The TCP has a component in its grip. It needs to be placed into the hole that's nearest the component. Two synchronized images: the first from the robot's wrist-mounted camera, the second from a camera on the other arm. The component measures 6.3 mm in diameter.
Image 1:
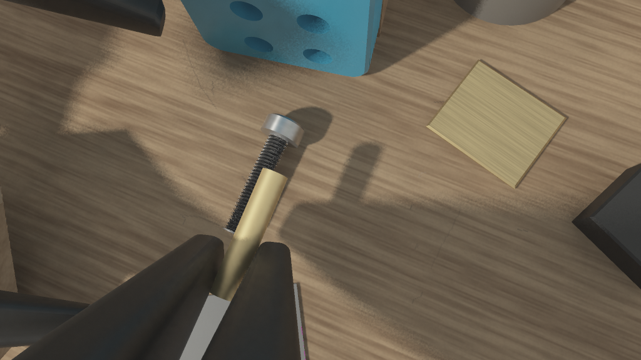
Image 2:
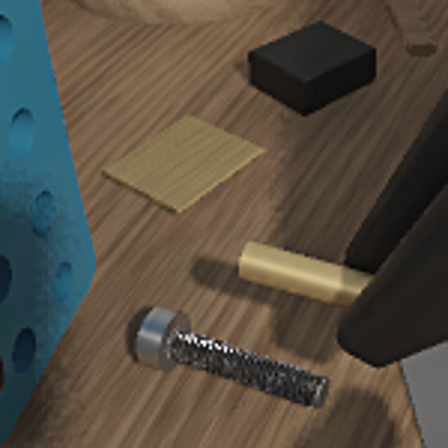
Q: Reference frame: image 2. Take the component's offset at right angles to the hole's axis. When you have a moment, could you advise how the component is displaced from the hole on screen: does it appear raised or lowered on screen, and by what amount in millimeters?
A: Lowered, 2.7 mm
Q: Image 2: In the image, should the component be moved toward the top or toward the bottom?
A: Top
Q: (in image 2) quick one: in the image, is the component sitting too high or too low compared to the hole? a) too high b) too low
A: b
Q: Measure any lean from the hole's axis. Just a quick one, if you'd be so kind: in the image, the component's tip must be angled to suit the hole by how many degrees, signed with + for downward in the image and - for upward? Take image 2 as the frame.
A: +7°
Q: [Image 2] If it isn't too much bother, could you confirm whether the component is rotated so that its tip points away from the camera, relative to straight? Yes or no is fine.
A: Yes
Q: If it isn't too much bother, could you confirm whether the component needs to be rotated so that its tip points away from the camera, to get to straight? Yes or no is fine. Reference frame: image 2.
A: No
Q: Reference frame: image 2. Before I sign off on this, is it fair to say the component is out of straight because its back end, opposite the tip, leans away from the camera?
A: No
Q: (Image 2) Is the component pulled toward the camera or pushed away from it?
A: pushed
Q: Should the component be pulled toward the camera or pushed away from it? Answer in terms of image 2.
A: pulled
